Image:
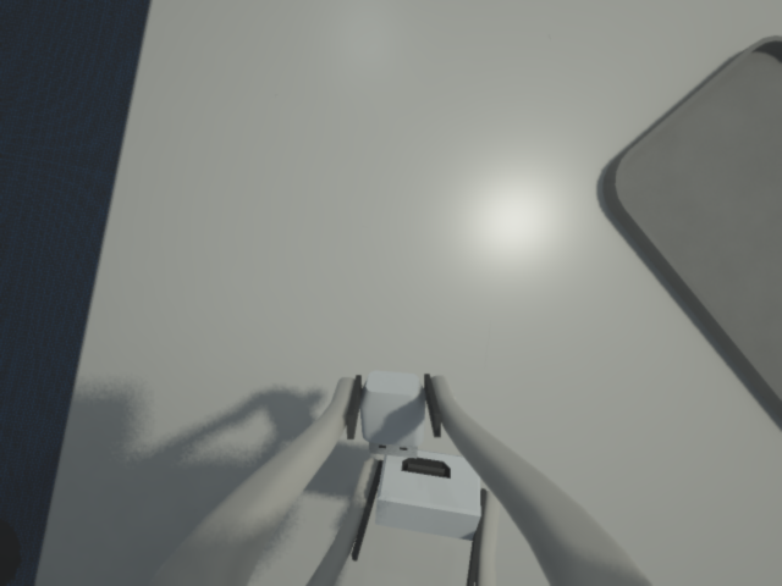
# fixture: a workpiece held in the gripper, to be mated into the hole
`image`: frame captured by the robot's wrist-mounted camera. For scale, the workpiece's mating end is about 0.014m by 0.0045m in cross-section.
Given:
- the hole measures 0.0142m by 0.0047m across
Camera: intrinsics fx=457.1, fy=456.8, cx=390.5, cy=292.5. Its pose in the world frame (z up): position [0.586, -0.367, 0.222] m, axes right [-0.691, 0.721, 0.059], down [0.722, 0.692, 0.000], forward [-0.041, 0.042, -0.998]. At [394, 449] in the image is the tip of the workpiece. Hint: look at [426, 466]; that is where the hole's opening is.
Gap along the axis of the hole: 6.5 mm
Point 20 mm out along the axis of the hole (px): [433, 426]
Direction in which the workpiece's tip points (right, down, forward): [0.02, 0.80, 0.60]

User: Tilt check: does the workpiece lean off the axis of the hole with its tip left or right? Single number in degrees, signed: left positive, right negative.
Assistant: -4

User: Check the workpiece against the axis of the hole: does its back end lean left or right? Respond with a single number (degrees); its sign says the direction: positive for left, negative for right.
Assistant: +4

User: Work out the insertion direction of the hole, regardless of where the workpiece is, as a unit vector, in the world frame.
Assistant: [0.58, 0.53, -0.61]

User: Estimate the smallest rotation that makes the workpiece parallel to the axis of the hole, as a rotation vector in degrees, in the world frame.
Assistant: [-2, -1, -3]
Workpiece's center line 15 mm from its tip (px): [393, 418]

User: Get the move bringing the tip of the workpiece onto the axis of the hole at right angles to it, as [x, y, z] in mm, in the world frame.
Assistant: [-6.2, 8.2, 1.3]
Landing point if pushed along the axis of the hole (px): [392, 461]
